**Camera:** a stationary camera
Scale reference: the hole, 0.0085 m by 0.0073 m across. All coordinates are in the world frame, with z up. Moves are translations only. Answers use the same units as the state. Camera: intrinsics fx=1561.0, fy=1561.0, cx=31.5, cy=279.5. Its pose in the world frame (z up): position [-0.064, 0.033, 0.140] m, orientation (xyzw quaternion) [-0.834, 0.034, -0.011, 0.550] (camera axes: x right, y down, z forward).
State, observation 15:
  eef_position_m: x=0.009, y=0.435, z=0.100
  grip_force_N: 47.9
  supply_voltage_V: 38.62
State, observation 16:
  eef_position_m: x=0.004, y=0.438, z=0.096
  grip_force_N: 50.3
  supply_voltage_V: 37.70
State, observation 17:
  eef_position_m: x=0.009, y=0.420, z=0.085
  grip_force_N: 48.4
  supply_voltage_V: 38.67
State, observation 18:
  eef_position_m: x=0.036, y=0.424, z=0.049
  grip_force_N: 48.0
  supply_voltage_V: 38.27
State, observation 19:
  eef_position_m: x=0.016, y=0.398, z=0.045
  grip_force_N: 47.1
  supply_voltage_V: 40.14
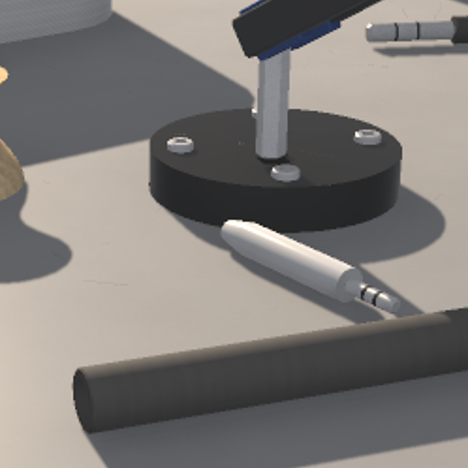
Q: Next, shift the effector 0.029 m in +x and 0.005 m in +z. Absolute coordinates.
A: x=0.045, y=0.398, z=0.050

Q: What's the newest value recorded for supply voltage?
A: 40.14 V
